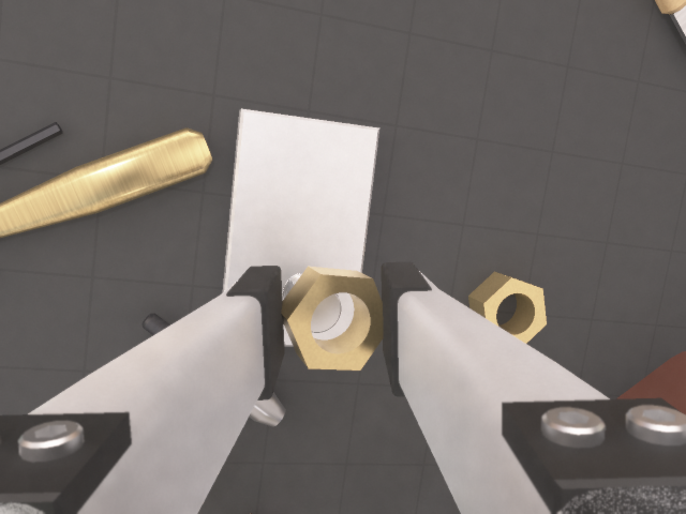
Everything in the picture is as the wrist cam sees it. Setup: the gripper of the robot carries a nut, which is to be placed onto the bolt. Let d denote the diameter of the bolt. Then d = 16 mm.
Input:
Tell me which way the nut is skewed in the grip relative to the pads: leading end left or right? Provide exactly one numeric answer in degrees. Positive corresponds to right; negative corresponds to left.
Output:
-18

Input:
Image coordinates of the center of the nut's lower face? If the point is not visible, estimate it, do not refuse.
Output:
[326, 311]

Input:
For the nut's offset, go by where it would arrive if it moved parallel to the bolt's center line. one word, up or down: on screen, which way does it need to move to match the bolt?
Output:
down

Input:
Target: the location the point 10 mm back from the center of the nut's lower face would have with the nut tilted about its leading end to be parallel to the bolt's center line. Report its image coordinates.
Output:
[334, 320]

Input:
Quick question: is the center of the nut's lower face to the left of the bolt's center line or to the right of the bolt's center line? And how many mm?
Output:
left, 2 mm

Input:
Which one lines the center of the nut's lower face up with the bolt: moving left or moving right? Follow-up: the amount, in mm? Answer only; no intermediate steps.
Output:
right, 2 mm

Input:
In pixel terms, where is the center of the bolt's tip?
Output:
[318, 310]

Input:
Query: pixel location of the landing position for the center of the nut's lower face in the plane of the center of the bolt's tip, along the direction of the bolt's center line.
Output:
[313, 297]

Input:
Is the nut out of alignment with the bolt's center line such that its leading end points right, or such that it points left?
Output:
left

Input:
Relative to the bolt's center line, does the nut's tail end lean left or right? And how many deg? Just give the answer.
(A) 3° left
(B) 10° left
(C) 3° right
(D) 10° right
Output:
C

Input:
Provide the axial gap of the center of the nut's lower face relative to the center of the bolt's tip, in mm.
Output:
19 mm

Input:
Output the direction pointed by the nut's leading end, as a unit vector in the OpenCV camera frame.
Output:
[-0.30, -0.14, 0.94]

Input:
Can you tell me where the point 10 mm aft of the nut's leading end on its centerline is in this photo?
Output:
[337, 320]
